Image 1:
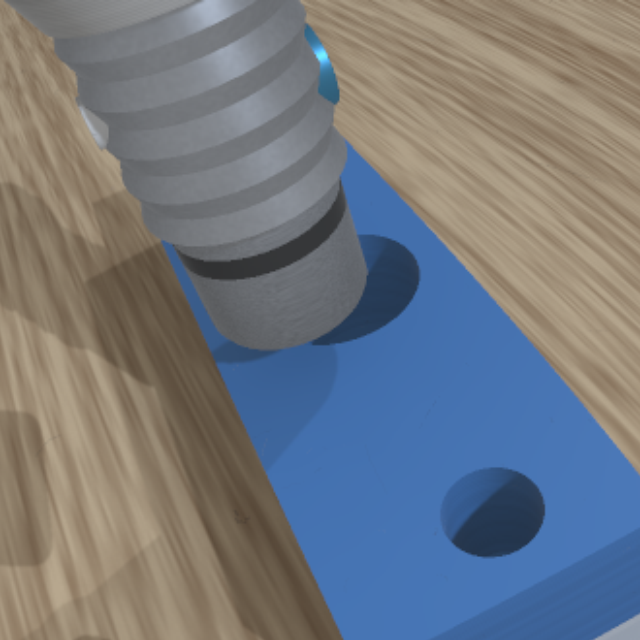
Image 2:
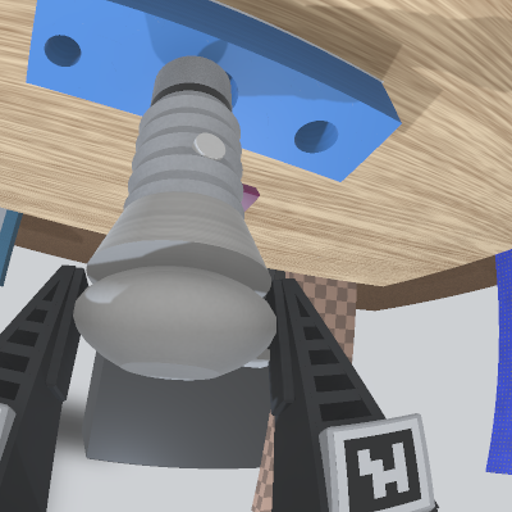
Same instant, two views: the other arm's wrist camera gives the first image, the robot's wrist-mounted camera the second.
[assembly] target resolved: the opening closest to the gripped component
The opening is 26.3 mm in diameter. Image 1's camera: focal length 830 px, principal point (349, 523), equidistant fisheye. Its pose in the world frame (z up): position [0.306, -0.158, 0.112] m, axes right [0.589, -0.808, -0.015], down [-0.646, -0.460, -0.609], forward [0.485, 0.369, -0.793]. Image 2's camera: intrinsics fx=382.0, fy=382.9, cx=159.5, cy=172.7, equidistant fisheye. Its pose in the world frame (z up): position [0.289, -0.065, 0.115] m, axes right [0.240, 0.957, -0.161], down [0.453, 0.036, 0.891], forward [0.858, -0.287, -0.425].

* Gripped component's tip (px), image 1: (289, 292)
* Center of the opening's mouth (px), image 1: (339, 286)
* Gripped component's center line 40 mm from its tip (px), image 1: (195, 61)
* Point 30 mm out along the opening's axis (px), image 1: (285, 133)
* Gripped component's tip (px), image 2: (192, 85)
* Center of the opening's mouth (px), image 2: (201, 94)
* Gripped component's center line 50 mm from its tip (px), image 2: (183, 220)
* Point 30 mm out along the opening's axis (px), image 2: (200, 158)
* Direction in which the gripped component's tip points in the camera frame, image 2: [0.10, -0.77, 0.63]
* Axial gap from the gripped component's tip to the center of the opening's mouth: 8.8 mm
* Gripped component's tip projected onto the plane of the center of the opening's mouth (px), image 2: (193, 70)
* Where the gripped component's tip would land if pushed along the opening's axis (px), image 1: (305, 333)
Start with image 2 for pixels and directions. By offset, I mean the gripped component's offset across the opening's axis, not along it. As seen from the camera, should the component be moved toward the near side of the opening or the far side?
far
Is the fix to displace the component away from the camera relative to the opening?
Yes
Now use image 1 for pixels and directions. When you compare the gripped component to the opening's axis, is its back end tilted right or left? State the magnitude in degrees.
0 degrees
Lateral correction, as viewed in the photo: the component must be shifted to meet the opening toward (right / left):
Right
